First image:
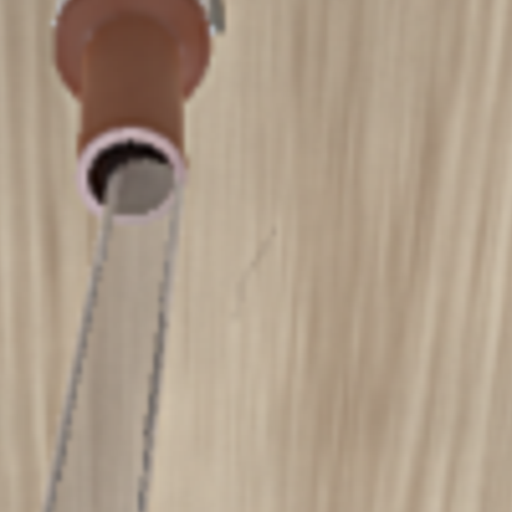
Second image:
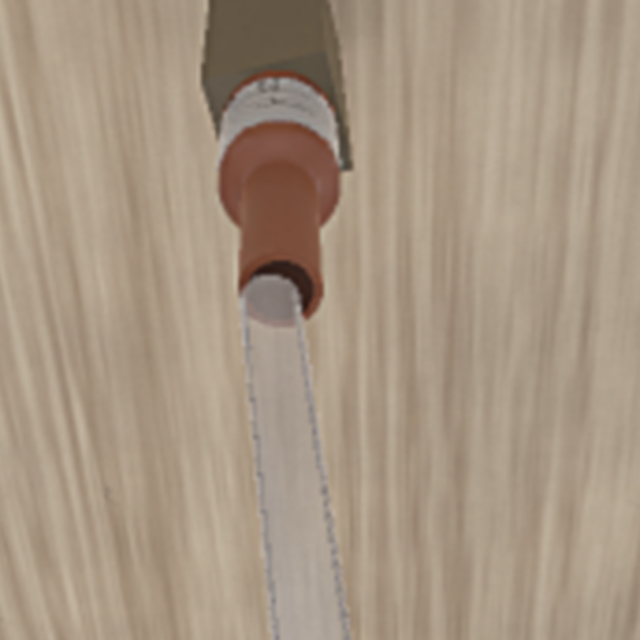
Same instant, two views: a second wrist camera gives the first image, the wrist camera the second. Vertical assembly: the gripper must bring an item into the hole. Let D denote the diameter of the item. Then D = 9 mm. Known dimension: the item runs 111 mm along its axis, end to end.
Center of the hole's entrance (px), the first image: (130, 178)
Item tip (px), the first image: (145, 196)
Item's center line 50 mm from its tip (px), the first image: (108, 423)
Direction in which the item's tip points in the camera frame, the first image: [0.11, -0.49, 0.86]
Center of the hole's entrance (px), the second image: (280, 290)
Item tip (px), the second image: (269, 300)
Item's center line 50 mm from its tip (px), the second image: (299, 539)
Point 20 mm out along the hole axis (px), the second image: (281, 362)
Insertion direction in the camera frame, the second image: [-0.04, -0.65, 0.76]
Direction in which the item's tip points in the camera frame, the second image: [-0.11, -0.71, 0.70]
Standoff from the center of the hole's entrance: 3.6 mm
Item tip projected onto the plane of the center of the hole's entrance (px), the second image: (269, 288)
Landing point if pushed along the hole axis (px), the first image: (145, 181)

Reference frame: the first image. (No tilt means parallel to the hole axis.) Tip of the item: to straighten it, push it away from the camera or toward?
Toward

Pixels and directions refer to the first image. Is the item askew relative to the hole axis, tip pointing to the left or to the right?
Right

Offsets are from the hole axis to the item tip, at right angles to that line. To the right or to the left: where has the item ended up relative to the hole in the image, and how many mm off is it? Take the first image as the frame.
To the right, 1.7 mm

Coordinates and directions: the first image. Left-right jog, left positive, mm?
1.7 mm

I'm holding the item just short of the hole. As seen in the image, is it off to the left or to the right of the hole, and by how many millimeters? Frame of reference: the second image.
To the left, 1.7 mm
